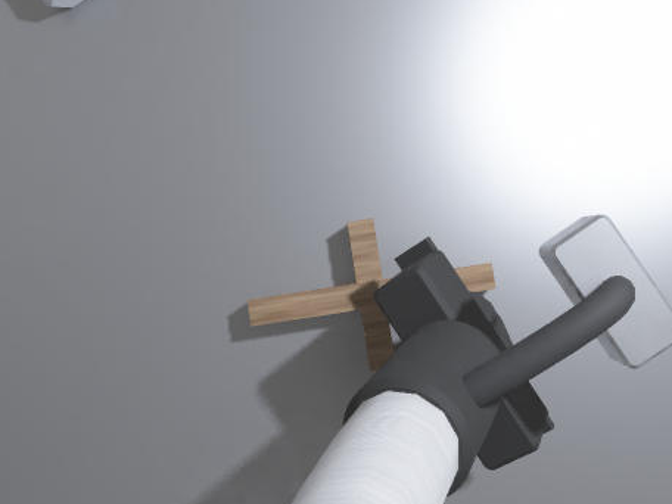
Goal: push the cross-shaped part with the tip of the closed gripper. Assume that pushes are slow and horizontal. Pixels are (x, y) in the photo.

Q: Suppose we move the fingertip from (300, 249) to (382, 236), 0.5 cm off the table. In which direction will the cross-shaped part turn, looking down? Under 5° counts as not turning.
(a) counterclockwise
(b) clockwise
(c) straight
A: b
